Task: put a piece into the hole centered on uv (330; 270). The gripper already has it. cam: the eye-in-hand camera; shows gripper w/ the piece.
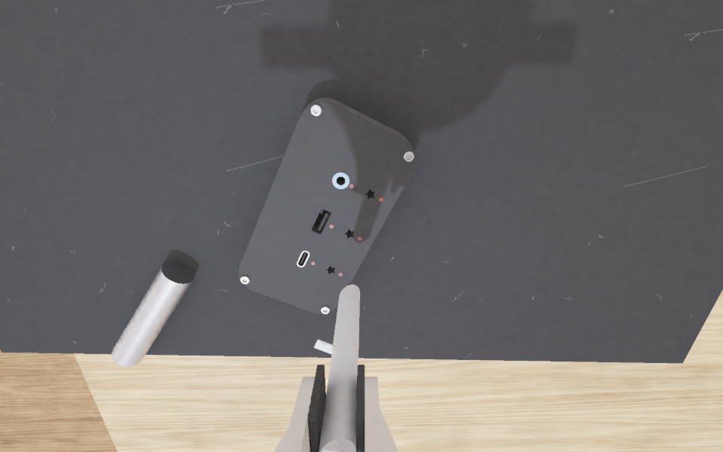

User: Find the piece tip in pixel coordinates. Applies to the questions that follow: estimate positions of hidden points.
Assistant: (350, 287)

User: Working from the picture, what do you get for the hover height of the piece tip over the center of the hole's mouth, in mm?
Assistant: 26

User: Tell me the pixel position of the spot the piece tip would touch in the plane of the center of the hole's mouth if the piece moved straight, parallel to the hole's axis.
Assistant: (350, 258)

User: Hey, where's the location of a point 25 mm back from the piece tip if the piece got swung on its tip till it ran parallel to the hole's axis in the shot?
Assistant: (349, 324)

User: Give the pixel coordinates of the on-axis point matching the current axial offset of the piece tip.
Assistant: (327, 300)

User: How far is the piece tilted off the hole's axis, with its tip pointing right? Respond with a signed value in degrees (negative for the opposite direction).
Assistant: 2

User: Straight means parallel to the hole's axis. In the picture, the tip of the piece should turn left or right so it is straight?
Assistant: left

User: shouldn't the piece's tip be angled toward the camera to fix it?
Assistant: yes

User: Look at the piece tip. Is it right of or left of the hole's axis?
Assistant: right

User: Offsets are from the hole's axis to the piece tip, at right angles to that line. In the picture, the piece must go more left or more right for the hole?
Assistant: More left

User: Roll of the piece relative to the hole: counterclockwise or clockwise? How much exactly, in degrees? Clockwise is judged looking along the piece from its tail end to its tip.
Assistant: Hard to tell from this view: somewhere between 5° clockwise and 25° counterclockwise. A closer look or another angle would help.

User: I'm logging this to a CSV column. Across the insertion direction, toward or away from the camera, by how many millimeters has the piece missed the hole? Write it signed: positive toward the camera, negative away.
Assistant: 8

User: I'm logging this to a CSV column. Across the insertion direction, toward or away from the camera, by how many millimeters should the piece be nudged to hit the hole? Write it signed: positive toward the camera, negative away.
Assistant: -8
